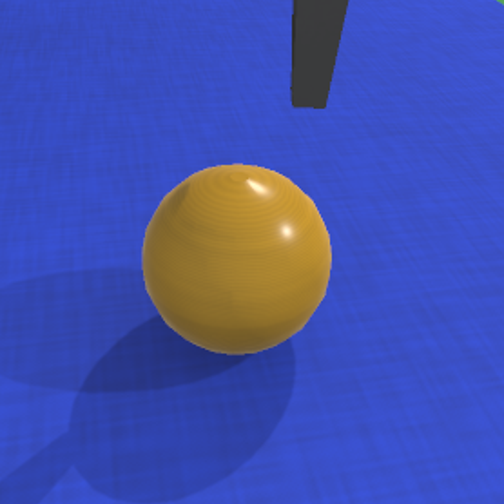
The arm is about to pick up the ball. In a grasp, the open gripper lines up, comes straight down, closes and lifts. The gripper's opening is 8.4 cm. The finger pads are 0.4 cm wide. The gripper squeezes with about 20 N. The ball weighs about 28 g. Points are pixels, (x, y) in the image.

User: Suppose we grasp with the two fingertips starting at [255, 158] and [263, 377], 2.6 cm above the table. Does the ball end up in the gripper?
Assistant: Yes.
